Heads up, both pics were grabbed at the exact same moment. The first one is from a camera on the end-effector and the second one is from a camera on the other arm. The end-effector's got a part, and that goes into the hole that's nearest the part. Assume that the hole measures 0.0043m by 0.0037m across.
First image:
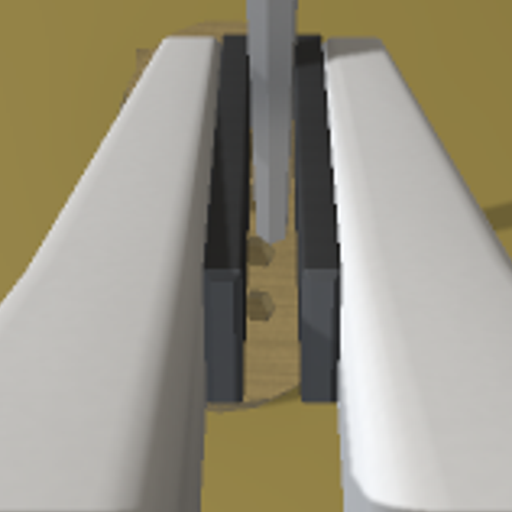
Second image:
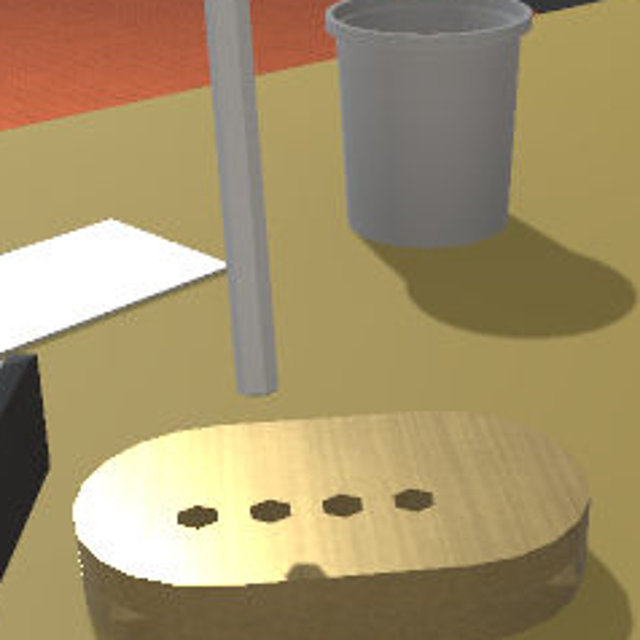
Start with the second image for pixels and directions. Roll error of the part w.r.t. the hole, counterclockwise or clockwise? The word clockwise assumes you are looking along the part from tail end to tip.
counterclockwise

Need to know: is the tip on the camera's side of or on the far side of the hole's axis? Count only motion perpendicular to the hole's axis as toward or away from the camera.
far side

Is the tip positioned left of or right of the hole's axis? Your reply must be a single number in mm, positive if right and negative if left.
-0.5

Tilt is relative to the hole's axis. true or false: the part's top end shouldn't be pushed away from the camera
true

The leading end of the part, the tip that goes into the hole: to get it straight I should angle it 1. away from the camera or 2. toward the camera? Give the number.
1

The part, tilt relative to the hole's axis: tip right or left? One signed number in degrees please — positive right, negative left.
1

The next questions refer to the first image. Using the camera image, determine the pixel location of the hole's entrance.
(259, 251)

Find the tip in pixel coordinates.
(272, 229)

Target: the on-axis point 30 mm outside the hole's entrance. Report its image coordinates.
(326, 178)

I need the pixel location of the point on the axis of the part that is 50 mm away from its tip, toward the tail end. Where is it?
(272, 65)

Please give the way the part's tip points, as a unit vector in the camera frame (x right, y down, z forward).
[0.00, 0.35, 0.94]

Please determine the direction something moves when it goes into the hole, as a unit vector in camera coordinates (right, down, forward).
[-0.24, 0.35, 0.90]

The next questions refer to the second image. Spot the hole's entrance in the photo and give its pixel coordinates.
(270, 511)

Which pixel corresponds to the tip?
(258, 392)

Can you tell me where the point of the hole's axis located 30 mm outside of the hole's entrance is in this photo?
(252, 205)

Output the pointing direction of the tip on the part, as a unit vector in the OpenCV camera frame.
[0.06, 0.96, 0.26]

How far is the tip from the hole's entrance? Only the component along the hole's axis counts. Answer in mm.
11.9 mm

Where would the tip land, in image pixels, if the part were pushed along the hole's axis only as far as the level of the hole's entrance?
(264, 504)

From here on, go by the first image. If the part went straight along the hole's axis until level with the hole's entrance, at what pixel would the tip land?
(249, 254)
